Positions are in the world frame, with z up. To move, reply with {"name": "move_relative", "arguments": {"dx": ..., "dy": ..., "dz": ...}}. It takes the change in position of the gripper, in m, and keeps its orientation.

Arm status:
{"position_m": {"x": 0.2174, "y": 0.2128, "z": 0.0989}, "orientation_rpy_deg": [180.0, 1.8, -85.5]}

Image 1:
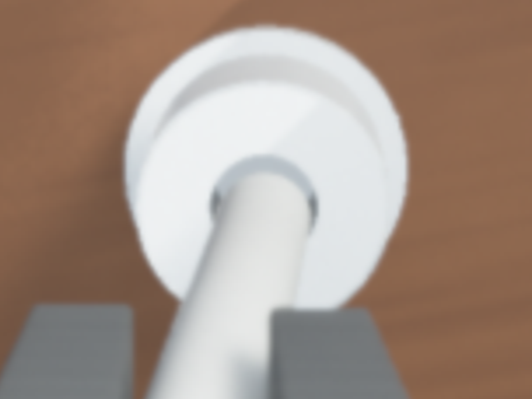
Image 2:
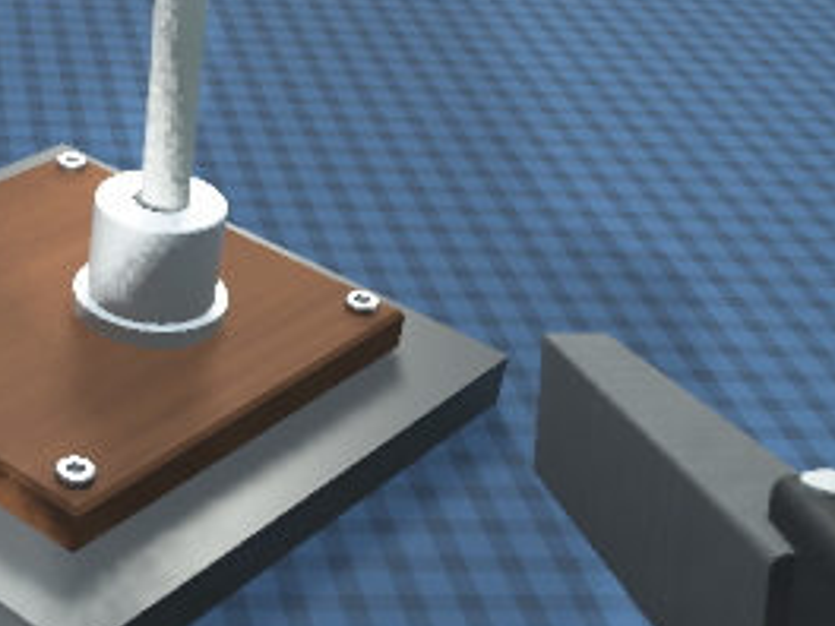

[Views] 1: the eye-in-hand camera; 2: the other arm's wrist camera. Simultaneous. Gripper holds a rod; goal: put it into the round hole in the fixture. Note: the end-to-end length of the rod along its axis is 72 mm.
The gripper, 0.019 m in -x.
{"name": "move_relative", "arguments": {"dx": -0.0190, "dy": 0.0000, "dz": 0.0000}}
